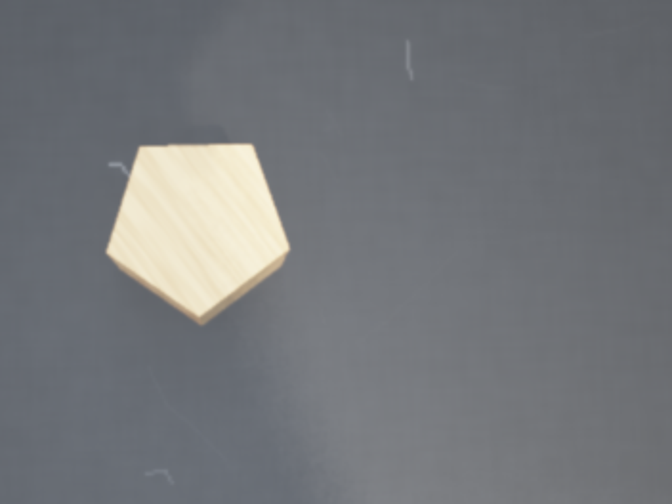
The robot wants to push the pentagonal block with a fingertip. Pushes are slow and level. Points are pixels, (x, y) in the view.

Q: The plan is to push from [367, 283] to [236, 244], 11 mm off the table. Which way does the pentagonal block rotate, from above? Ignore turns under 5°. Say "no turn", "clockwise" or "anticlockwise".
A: no turn
